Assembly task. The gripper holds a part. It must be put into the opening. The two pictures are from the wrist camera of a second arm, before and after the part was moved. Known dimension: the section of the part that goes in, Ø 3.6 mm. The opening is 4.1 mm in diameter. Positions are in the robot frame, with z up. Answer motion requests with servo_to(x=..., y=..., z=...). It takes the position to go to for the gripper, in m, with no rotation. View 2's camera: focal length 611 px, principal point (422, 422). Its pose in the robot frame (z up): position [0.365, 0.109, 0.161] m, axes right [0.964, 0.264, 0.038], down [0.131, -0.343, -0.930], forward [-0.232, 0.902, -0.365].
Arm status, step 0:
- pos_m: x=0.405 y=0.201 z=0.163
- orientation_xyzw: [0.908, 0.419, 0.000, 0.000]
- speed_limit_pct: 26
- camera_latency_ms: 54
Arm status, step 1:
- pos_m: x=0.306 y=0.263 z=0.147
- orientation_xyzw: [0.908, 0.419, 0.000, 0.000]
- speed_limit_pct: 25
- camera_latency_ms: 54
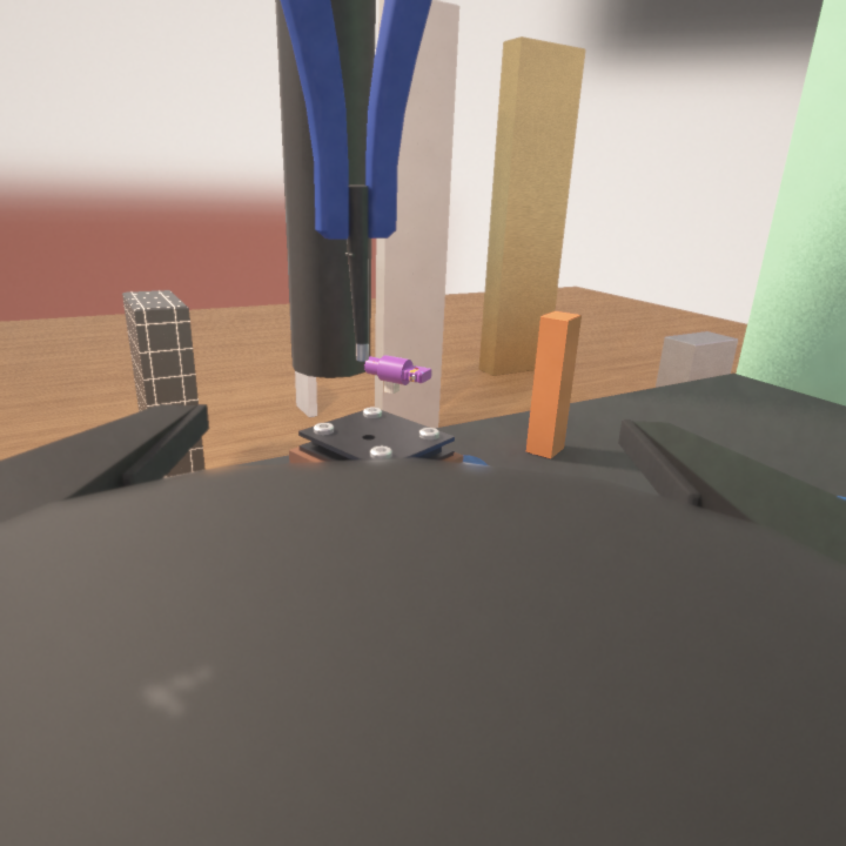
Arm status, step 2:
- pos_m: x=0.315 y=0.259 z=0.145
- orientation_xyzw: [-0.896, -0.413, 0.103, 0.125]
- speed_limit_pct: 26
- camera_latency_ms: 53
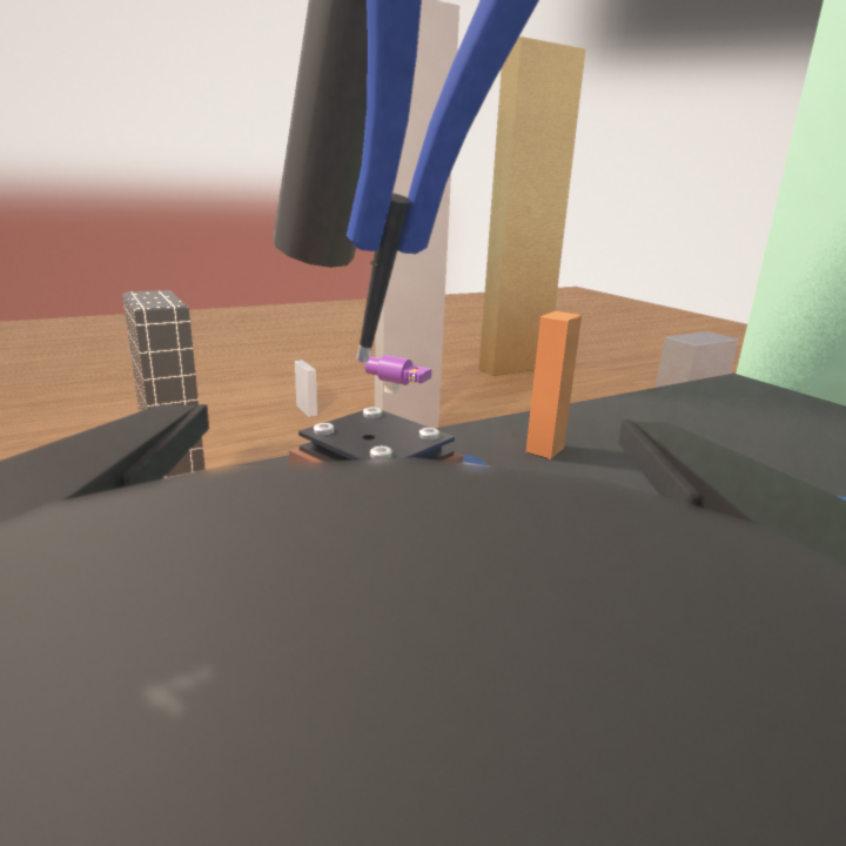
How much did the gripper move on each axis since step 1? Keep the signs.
x=0.009 y=-0.004 z=-0.002
